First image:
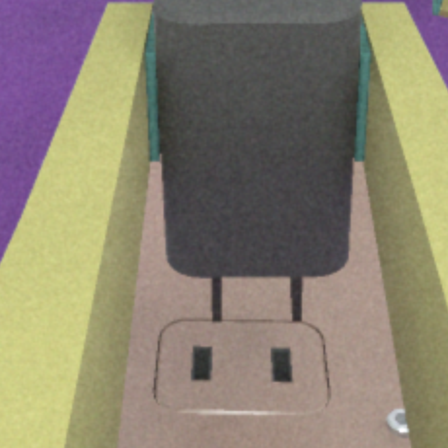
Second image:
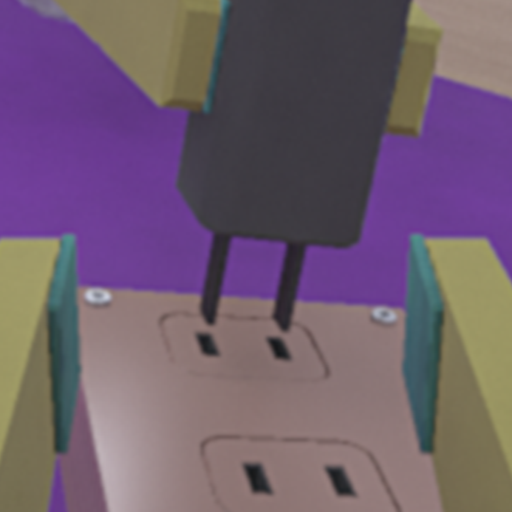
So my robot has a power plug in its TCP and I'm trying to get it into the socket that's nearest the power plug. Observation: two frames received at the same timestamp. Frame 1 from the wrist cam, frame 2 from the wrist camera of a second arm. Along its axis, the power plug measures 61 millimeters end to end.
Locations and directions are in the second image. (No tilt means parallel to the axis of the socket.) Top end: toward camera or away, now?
away
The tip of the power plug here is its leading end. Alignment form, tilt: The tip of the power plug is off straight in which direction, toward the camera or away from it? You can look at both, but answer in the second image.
The tip is off straight by 7° toward the camera.
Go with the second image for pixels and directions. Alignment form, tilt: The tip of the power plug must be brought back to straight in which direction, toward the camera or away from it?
The tip must be brought back 7° away from the camera.
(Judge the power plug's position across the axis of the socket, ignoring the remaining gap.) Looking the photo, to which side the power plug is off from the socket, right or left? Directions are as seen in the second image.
Left
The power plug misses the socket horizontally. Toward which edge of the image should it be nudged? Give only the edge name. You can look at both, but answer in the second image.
right
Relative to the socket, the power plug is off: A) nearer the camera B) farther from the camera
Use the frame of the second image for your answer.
A
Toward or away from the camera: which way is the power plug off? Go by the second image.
Toward the camera
